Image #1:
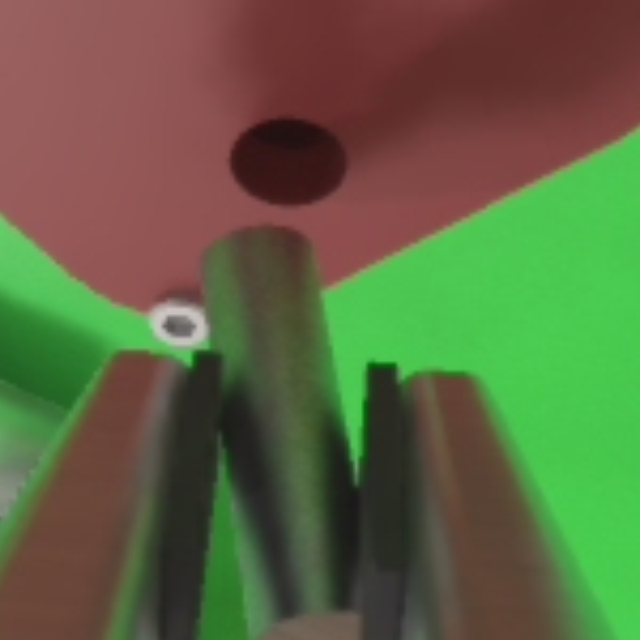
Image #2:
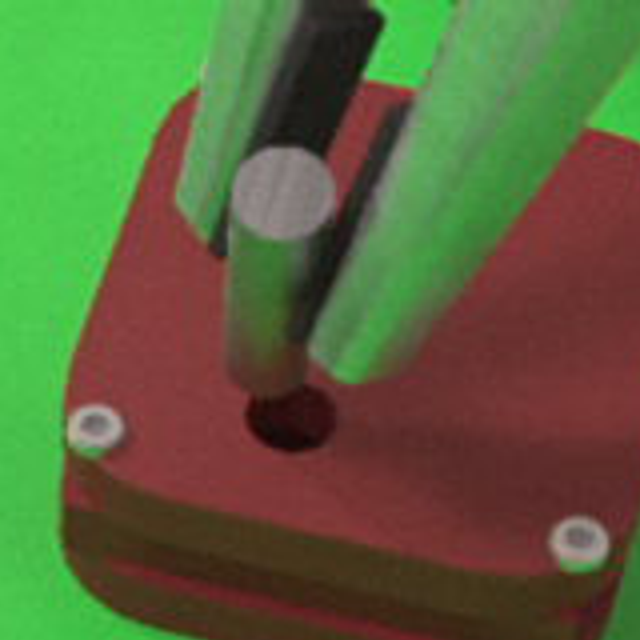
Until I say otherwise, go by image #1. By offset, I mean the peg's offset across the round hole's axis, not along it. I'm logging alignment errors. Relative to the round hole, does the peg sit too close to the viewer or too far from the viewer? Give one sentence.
It sits too far from the viewer.
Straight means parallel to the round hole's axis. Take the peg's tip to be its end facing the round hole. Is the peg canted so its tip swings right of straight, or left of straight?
Left
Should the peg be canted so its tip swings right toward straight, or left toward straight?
Right
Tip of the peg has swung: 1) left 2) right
1
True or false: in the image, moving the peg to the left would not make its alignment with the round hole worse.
False
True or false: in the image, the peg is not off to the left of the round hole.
False
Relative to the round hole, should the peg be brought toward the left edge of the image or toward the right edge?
It should be brought toward the right edge.
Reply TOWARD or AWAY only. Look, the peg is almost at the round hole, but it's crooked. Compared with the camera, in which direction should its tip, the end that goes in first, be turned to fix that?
AWAY
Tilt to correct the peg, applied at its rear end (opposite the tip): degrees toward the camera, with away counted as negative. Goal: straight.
10.4°
